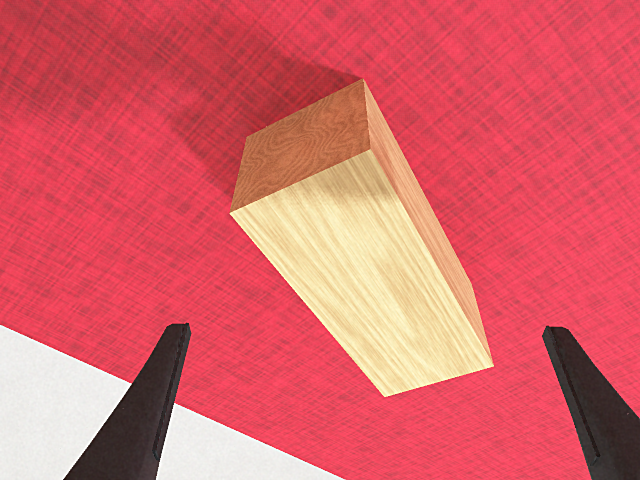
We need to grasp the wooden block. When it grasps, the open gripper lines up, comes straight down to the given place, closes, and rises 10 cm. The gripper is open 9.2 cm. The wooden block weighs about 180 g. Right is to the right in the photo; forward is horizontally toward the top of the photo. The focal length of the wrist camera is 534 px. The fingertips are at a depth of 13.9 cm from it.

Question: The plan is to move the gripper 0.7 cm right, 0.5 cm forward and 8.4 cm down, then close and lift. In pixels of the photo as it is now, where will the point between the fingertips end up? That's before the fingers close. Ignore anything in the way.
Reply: (374, 144)

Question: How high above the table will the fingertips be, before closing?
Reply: 1.2 cm

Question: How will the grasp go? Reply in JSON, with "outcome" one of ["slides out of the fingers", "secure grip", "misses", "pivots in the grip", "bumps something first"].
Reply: {"outcome": "bumps something first"}
